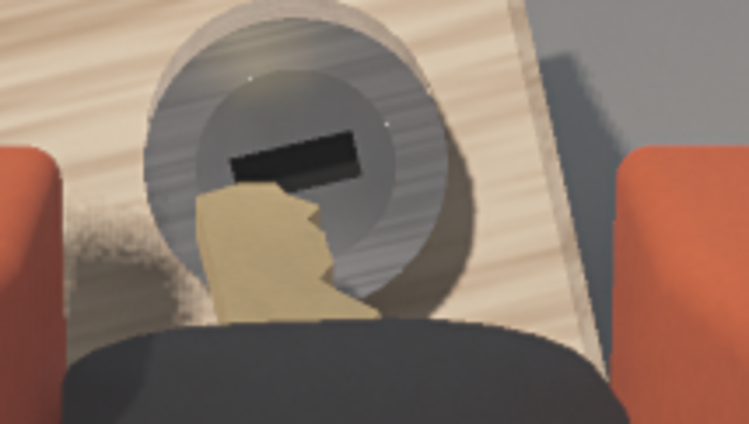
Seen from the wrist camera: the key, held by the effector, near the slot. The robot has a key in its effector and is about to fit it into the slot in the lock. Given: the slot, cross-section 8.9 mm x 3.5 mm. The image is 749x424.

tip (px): [256, 204]
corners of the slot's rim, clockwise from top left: [228, 158], [351, 129], [362, 176], [240, 205]
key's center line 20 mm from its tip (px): [286, 289]
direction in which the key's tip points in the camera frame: [-0.11, -0.21, 0.97]
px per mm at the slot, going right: 14.3
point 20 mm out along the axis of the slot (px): [303, 247]
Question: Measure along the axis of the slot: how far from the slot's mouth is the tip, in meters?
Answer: Can't tell exactly when looking along the axis: roughly 0.000 to 0.019 m. A look from the side would help.
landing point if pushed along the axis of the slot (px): [254, 144]
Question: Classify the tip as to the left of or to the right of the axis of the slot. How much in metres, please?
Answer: 0.003 m left
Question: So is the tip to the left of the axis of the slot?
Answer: yes
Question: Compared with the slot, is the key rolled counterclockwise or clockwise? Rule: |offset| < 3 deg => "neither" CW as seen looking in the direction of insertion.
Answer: clockwise
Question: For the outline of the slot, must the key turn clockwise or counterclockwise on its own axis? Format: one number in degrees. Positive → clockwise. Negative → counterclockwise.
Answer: -13
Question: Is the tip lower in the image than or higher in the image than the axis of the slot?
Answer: higher
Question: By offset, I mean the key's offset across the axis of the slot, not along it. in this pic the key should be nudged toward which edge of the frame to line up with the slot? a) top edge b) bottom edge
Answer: b
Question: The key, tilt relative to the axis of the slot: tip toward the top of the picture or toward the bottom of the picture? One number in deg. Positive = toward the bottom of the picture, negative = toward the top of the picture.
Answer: 1
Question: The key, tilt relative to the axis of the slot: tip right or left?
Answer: left
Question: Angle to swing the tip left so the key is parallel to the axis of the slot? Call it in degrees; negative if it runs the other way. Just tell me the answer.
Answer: -4
